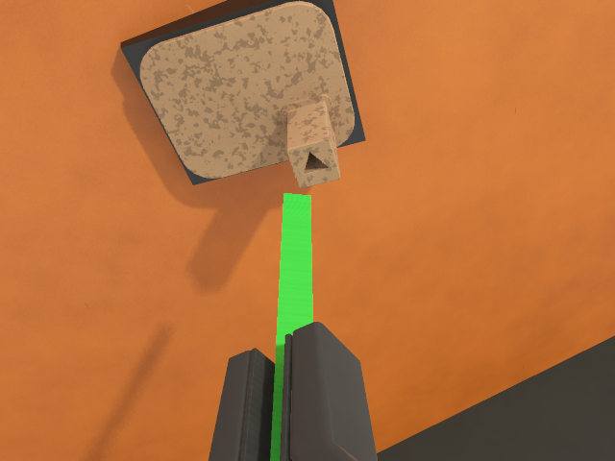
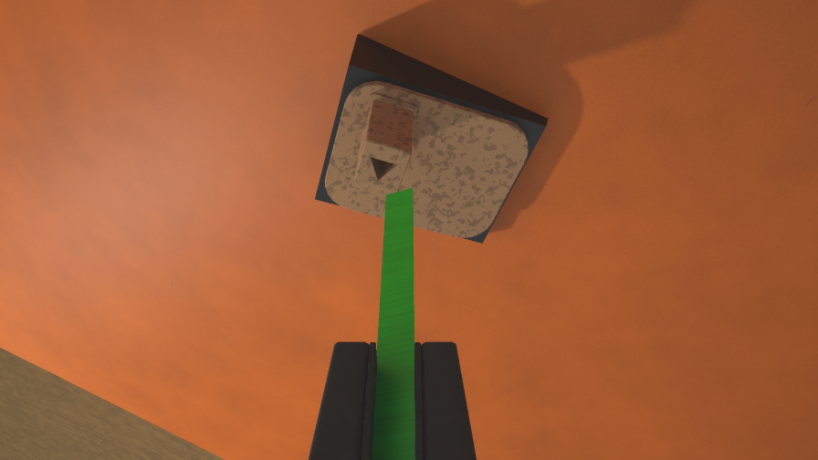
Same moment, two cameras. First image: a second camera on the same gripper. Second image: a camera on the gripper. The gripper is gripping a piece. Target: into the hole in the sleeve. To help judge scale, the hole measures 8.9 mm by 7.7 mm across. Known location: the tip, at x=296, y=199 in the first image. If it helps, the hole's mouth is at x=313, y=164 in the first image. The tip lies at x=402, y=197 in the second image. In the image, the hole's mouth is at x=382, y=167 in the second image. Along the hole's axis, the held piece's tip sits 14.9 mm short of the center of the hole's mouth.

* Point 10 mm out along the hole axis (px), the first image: x=315, y=181
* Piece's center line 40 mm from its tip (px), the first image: x=294, y=295
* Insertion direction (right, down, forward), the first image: [-0.02, -0.64, 0.77]
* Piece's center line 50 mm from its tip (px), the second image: x=399, y=328
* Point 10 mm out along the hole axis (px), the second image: x=380, y=185
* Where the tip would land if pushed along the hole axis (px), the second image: x=403, y=169
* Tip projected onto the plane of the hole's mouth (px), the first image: x=296, y=173

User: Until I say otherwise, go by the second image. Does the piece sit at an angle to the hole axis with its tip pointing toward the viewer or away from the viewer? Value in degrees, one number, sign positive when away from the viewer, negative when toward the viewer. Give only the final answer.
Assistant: 0

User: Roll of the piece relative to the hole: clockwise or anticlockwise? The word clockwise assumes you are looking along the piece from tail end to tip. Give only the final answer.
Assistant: Anticlockwise

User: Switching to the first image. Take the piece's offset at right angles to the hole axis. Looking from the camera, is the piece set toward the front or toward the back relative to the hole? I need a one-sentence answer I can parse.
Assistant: It is set toward the back.

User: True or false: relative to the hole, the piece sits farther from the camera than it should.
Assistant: True
